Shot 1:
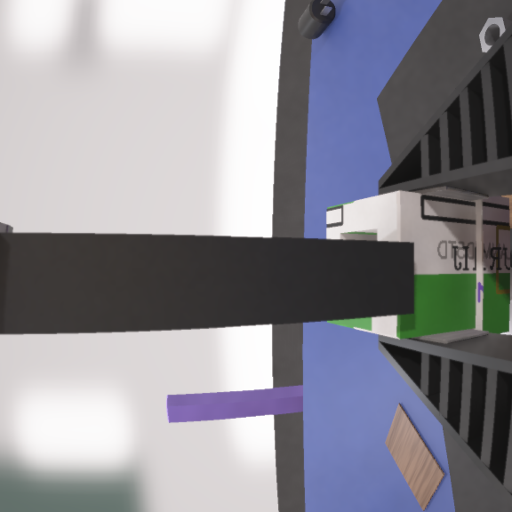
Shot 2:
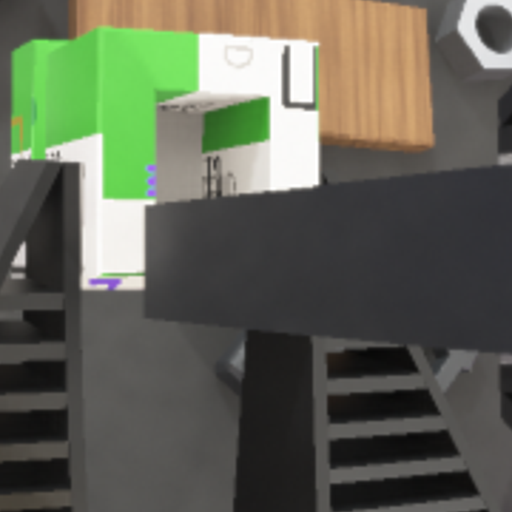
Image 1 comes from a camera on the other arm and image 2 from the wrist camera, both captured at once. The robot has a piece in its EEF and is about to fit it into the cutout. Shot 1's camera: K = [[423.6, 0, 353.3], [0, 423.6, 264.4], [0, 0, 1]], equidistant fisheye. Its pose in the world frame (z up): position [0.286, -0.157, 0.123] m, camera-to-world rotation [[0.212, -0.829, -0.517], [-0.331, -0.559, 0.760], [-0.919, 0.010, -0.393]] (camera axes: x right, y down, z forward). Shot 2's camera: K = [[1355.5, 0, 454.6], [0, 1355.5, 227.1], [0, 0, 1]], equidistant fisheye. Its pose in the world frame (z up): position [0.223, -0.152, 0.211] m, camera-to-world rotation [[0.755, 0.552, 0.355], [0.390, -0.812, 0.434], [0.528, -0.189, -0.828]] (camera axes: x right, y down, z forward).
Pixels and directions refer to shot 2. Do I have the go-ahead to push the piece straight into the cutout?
Not yet. Shift the piece 10.1 mm toward the top of the picture and 3.0 mm to the far side. Then push it straight in.
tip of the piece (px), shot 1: (392, 277)
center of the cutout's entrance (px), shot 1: (357, 264)
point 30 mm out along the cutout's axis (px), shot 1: (188, 264)
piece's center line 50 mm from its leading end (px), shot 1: (44, 281)
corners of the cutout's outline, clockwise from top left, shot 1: (340, 233), (377, 228), (377, 301), (340, 296)
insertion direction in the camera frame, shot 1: [0.84, 0.00, 0.54]
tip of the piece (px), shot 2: (195, 261)
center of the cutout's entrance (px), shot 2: (213, 154)
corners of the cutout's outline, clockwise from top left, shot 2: (155, 88), (269, 94), (270, 217), (154, 216)
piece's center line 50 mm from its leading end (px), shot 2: (491, 259)
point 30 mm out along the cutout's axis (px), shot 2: (363, 126)
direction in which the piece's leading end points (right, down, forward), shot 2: [-0.54, 0.02, 0.84]
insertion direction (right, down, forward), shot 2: [-0.54, 0.02, 0.84]
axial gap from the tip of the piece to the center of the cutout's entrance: 0.1 mm
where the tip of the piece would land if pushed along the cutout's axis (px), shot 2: (194, 261)
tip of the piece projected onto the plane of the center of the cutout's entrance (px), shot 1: (393, 277)
